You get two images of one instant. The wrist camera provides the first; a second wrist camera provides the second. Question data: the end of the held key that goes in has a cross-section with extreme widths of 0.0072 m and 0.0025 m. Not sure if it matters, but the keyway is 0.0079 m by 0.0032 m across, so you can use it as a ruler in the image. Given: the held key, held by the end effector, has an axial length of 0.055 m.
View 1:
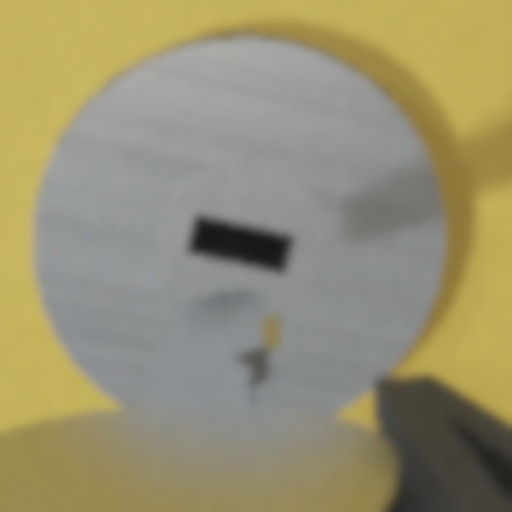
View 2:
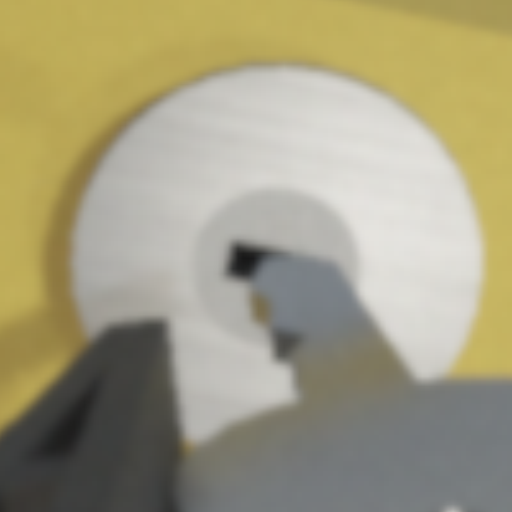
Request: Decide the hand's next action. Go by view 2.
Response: Swing the held key's tail end 11° left, pivoting on its tip. Turn it 17° clockwise, as seen from its tail end. Move the held key 2.5 mm away from the camera. Then push it straight in.
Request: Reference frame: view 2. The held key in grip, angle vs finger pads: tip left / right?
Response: left
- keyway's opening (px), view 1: [240, 244]
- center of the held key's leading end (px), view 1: [242, 306]
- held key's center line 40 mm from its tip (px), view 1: [159, 500]
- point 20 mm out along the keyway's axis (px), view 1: [264, 316]
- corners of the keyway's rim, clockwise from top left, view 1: [195, 213], [295, 235], [285, 274], [185, 252]
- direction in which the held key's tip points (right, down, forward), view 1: [0.08, -0.37, 0.93]
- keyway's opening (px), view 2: [276, 268]
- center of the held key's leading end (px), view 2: [281, 272]
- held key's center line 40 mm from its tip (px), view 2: [411, 487]
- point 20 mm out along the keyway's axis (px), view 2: [271, 356]
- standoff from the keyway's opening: 8.8 mm
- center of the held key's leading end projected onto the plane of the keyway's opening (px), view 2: [283, 237]
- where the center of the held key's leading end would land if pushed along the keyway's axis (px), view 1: [232, 275]
